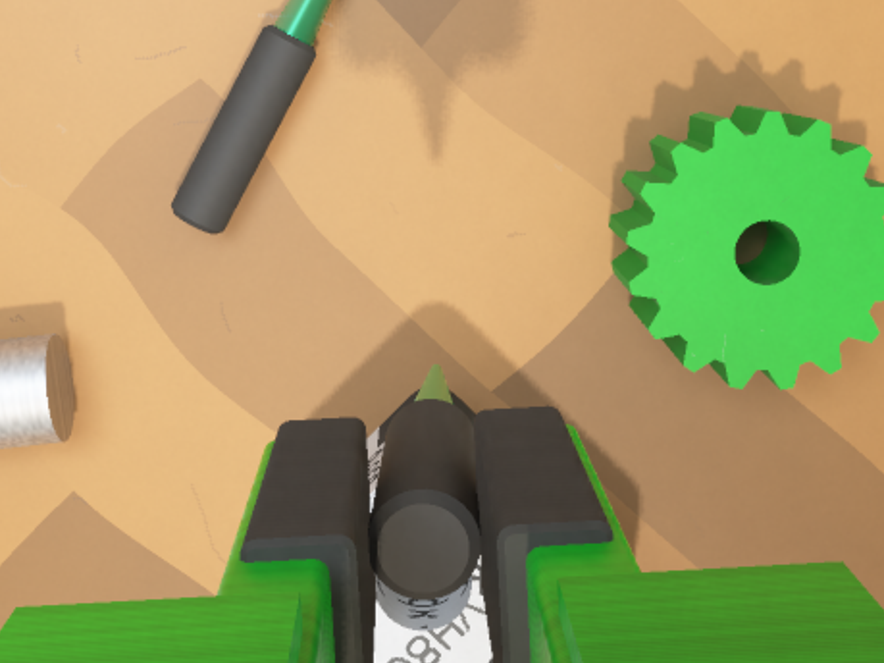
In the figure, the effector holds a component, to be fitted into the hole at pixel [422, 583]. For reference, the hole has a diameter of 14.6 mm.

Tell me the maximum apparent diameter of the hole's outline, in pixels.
98
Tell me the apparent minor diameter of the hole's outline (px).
94
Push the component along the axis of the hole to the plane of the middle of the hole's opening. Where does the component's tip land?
(434, 340)
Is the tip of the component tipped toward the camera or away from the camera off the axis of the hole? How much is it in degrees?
0°
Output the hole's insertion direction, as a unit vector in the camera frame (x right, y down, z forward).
[0.01, -0.12, 0.99]
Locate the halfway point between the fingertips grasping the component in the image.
(424, 508)
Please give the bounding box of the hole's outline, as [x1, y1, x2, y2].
[374, 536, 471, 630]
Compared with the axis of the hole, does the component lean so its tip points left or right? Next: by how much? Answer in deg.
2° right
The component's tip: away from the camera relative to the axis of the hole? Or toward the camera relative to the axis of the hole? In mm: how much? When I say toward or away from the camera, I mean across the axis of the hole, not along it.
36.7 mm toward
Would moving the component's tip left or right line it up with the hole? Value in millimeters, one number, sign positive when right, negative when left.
-2.7
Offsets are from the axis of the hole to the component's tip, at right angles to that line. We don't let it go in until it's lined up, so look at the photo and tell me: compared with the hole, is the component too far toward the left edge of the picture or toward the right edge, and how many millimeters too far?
Toward the right edge, 2.7 mm
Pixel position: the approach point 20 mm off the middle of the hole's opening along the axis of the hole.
(423, 635)
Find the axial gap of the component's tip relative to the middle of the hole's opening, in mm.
19.9
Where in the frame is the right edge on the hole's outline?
(471, 582)
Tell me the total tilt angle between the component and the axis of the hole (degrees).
2
